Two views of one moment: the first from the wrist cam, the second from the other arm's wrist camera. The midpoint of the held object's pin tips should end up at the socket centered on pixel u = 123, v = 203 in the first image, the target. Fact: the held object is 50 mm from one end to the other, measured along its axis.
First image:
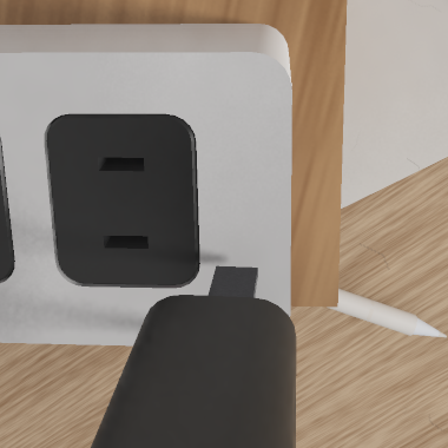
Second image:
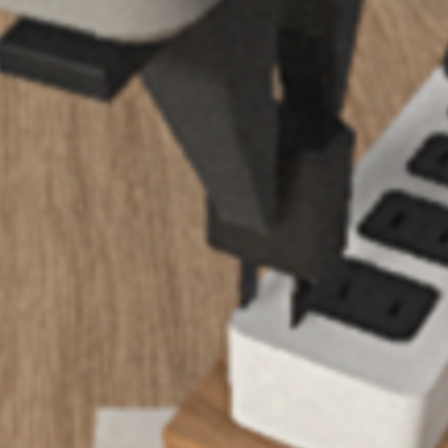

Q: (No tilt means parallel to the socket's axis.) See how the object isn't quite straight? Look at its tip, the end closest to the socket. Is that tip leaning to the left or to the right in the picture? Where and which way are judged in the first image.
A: Right

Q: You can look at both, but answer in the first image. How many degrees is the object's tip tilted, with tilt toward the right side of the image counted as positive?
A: 3°

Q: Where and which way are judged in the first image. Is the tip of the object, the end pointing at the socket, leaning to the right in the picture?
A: Yes

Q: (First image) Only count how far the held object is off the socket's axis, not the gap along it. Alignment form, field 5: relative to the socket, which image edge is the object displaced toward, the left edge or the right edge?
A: Right edge

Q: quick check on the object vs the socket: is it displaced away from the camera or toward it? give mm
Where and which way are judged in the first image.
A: away from the camera, 10.2 mm

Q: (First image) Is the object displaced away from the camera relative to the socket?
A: Yes

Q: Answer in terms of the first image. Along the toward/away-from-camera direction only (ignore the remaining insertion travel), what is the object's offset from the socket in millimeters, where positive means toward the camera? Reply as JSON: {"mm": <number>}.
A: {"mm": -10.2}
